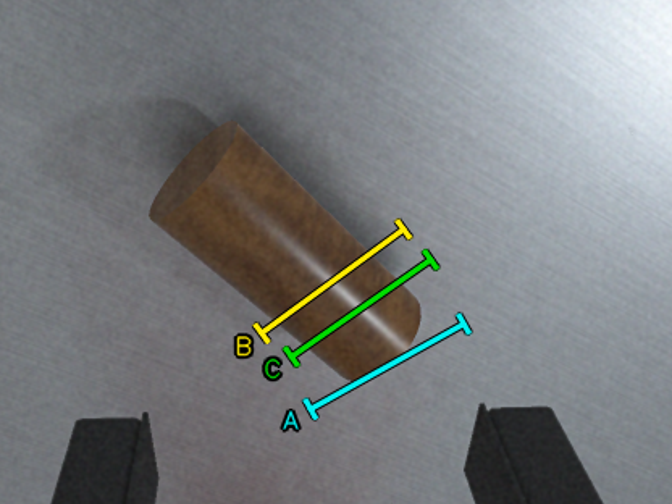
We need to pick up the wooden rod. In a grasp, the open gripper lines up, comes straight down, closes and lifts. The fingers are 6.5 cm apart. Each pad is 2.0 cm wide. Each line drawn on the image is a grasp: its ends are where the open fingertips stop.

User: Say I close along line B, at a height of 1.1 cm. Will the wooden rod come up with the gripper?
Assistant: Yes.
